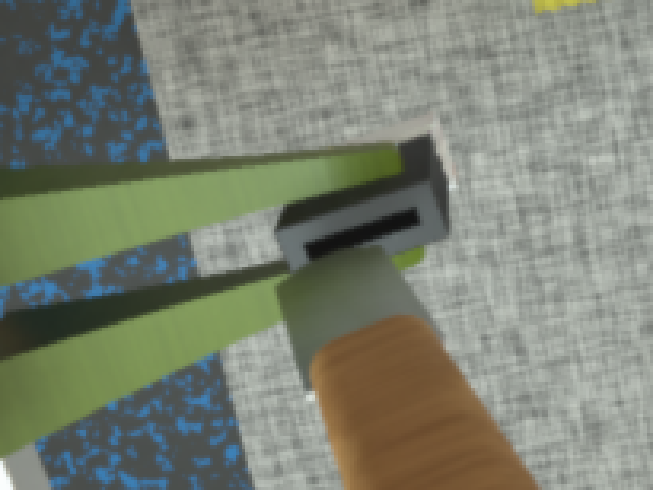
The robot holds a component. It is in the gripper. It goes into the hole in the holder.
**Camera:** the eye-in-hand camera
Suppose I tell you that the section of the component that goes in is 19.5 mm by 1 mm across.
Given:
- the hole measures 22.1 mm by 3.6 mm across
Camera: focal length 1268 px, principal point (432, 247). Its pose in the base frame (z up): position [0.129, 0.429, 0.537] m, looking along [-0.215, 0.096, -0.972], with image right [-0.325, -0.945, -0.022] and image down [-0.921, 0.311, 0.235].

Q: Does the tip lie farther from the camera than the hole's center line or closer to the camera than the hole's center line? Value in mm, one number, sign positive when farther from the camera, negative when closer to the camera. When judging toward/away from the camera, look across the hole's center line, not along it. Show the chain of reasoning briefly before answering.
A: Tip at (323, 257), hole at (362, 234)
Gap along the axis ≈ 8.1 mm
Pushed straight in, it lands at (327, 244)
Its miss has a component of 17.6 px farther from the camera
Scale that way ≈ 5.22 px/mm
Offset = 17.6 / 5.22 = 3.4 mm
So: 3.4
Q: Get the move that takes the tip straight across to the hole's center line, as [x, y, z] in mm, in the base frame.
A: [-0.3, -6.7, 0.0]
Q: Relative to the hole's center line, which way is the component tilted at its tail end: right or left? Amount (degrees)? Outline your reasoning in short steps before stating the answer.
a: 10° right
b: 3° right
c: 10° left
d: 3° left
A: Tip at (323, 257)
50 mm back along its center line: (362, 338)
If it were straight, that would be at (293, 366)
The difference has a component of 60.8 px right
At about 7.2 px/mm, that's 60.8 / 7.2 = 8.4 mm
Its tail end leans asin(8.4 / 50) = 10° that way, so its tip points left
So: a
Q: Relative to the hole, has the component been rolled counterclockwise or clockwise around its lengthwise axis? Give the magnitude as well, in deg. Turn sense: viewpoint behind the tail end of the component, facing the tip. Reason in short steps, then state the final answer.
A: Across its tip, its midline runs from (306, 264) to (341, 250)
Matched to the hole, that would run from (306, 264) to (341, 250)
So it's rolled about 0°
So: 0°
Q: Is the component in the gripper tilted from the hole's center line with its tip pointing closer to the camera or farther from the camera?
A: Farther
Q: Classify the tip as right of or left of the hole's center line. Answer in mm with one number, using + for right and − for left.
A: -5.7
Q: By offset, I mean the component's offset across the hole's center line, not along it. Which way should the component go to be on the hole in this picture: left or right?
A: right
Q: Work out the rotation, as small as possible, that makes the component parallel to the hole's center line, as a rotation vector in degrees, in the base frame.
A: [-12, -1, -1]
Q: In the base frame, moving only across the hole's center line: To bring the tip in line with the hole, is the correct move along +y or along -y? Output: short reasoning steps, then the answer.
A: Move right ≈ 5.7 mm, along [-0.54, -0.84, -0.03]
Move farther from the camera ≈ -3.4 mm, along [-0.84, 0.54, -0.06]
y: 5.7 × -0.84 + -3.4 × 0.54 = -6.6 mm
So: -y
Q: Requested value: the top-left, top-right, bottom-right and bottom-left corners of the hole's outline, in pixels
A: (301, 244), (416, 206), (422, 224), (308, 261)
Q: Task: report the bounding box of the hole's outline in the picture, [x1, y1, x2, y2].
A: [301, 206, 422, 261]
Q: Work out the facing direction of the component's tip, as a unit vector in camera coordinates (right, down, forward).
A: [-0.19, -0.22, 0.96]
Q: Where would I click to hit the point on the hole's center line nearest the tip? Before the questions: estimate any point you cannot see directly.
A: (359, 247)
